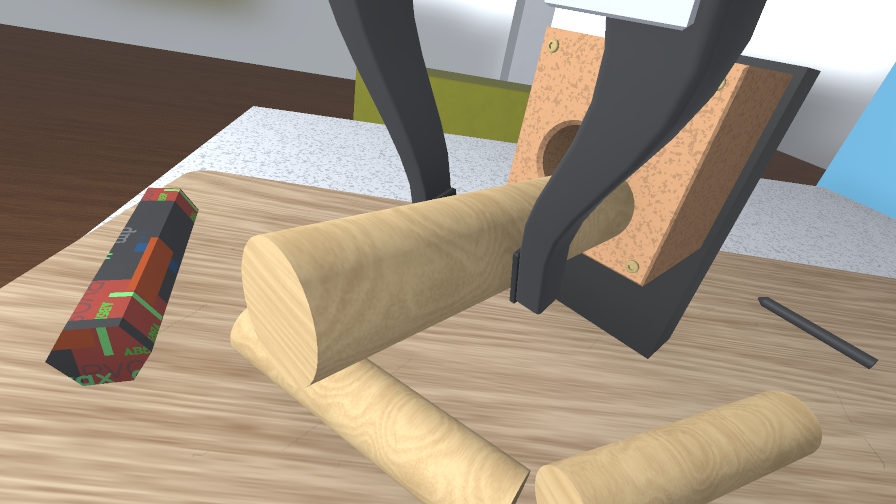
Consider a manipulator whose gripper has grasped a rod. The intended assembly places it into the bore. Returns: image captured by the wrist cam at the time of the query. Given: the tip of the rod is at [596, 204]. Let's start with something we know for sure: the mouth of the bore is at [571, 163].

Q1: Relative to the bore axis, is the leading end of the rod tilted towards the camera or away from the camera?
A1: Away
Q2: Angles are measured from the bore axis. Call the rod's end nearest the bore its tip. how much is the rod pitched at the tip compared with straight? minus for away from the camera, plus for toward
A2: -3°
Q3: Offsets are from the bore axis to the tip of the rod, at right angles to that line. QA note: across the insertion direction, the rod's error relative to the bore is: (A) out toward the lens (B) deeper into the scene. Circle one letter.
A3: A
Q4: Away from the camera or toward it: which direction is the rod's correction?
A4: Away from the camera.
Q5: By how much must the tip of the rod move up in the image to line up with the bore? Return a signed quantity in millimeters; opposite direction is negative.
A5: 16
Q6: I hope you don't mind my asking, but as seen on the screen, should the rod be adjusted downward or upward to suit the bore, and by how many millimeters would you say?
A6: Upward, 16 mm
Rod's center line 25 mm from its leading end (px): [560, 216]
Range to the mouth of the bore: 16.4 cm
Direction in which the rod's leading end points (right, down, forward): [0.69, -0.23, 0.68]
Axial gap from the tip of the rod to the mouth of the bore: 3 mm
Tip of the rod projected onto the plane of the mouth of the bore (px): [601, 202]
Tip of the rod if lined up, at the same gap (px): [565, 164]
